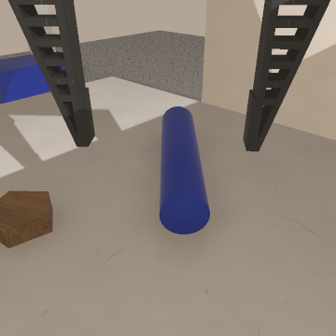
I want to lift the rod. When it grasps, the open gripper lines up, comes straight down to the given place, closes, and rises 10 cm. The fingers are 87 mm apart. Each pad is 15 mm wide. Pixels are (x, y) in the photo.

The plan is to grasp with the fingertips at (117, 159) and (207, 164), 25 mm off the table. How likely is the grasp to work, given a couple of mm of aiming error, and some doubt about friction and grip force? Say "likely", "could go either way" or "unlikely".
could go either way
